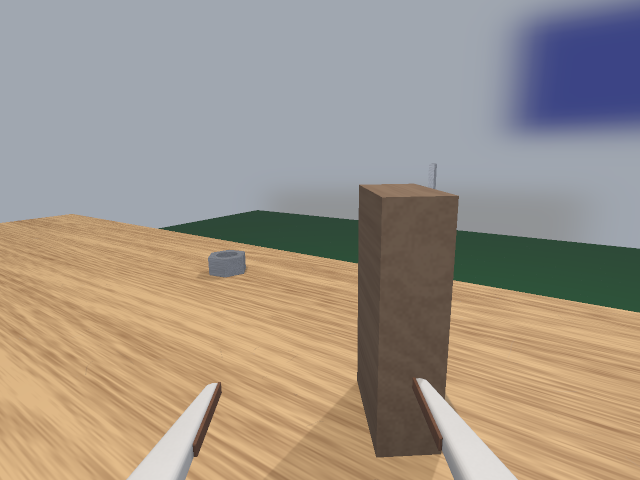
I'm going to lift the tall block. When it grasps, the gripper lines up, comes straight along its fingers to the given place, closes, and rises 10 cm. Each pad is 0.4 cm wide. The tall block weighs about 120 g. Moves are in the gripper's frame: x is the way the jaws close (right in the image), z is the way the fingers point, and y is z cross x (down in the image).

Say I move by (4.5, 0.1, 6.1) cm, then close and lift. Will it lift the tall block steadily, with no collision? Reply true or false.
true

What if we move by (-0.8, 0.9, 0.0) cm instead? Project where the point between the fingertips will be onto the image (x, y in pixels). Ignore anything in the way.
(293, 409)

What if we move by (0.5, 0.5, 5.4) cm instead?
(327, 324)

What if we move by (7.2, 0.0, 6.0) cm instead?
(462, 307)
